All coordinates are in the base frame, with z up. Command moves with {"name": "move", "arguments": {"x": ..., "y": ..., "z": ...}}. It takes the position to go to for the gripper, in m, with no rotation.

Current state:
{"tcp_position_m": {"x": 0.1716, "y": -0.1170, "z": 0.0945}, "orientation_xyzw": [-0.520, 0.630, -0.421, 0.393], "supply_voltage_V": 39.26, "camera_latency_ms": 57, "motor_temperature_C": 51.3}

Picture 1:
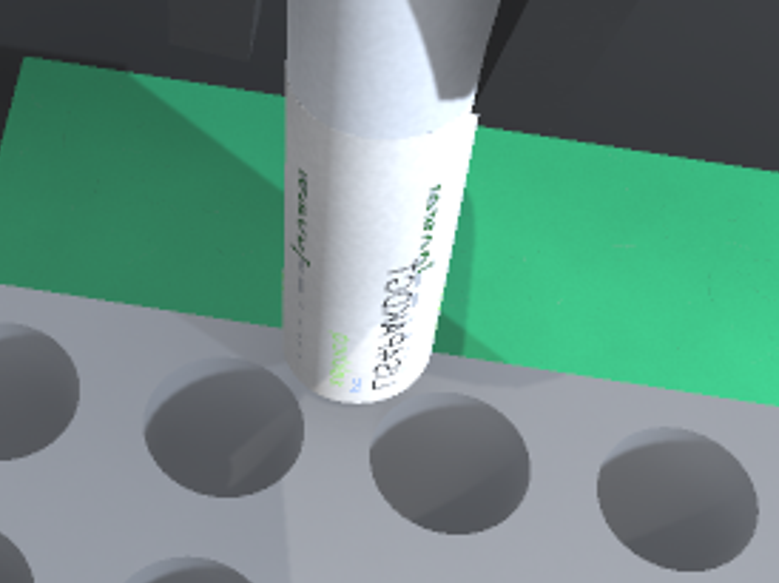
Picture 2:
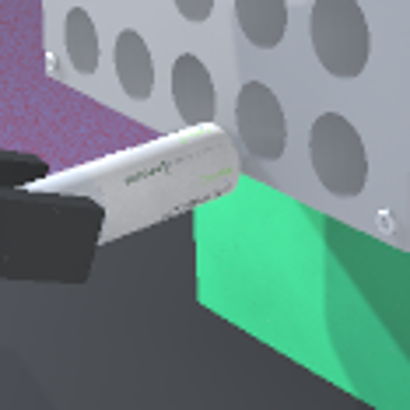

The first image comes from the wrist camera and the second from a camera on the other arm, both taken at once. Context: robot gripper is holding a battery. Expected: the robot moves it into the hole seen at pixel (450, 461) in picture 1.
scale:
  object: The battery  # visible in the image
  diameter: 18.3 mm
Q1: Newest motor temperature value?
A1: 51.3 C
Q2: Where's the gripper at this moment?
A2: {"x": 0.1716, "y": -0.1170, "z": 0.0945}
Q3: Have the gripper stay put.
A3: {"name": "move", "arguments": {"x": 0.1716, "y": -0.1170, "z": 0.0945}}
